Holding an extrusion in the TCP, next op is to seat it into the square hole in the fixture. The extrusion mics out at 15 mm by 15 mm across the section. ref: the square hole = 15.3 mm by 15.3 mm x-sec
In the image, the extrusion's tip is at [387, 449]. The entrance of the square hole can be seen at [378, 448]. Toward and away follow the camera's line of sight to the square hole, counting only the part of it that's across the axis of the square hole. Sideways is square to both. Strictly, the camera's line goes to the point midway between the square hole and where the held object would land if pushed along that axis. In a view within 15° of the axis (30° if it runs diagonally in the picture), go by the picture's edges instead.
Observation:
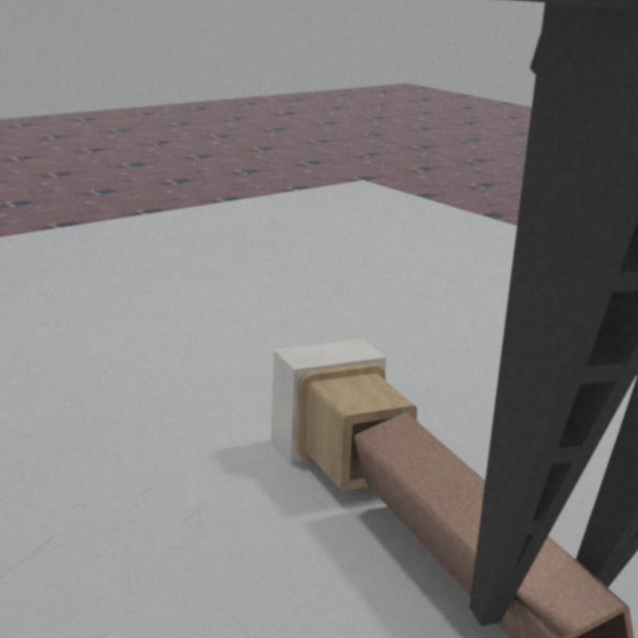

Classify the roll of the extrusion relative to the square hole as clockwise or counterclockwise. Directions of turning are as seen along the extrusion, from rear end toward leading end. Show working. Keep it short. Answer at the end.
Across its leading end, its midline runs from [360, 461] to [414, 436]
Matched to the square hole, that would run from [359, 453] to [415, 444]
So it's rolled about 17° counterclockwise
Final answer: counterclockwise
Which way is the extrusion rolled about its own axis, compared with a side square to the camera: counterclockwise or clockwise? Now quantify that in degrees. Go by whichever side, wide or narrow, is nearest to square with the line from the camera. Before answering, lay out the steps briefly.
Across its leading end, its midline runs from [360, 461] to [414, 436]
Square to the camera, that would run from [366, 471] to [408, 426]
So it's rolled about 27° clockwise
Final answer: 27 degrees clockwise
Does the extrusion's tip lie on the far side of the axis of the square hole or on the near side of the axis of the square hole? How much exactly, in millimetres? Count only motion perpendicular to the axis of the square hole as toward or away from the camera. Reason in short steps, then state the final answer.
Leading end at [387, 449], square hole at [378, 448]
Gap along the axis ≈ 4.1 mm
Pushed straight in, it lands at [379, 441]
Its miss has a component of 3.7 px to the near side
Scale that way ≈ 3.23 px/mm
Offset = 3.7 / 3.23 = 1.1 mm
Final answer: 1.1 mm to the near side
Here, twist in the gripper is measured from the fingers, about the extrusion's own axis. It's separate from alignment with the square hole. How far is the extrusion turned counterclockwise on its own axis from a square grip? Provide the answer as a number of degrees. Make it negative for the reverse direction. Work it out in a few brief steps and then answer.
Across its leading end, its midline runs from [360, 461] to [414, 436]
Square in the fingers, that would run from [359, 451] to [414, 446]
So it's rolled about 20° counterclockwise
Final answer: 20
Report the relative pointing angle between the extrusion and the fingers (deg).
74
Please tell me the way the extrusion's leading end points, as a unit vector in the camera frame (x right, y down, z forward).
[-0.37, -0.29, 0.88]
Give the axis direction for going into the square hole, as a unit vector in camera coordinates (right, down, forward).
[-0.39, -0.29, 0.87]
